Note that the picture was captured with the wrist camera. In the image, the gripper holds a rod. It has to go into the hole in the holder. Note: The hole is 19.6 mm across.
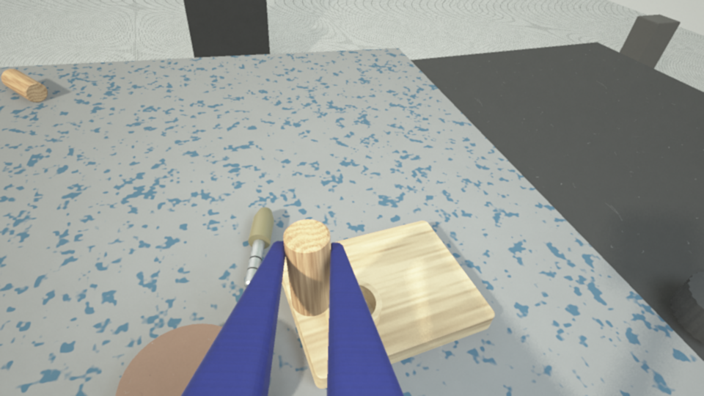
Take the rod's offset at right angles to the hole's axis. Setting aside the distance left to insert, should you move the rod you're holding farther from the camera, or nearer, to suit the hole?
Farther

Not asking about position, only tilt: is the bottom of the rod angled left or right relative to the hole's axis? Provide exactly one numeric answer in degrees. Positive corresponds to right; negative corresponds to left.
3

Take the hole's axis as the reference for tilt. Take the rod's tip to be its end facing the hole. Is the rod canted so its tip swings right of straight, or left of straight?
Right

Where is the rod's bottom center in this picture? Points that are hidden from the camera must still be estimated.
(311, 300)

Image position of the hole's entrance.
(354, 301)

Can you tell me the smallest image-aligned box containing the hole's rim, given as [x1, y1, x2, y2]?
[332, 284, 376, 321]

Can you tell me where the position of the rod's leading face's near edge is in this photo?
(310, 315)

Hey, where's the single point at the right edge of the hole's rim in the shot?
(376, 303)

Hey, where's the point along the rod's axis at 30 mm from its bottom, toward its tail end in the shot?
(308, 251)

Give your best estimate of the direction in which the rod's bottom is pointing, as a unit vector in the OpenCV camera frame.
[-0.02, 0.76, 0.65]

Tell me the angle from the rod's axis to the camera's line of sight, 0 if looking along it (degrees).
35°

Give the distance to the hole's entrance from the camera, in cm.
18.7 cm

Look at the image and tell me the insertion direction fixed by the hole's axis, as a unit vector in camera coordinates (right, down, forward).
[-0.07, 0.75, 0.65]

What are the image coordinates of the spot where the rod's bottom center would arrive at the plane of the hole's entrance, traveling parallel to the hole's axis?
(311, 315)

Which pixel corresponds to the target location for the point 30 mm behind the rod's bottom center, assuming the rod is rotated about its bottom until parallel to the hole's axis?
(312, 252)
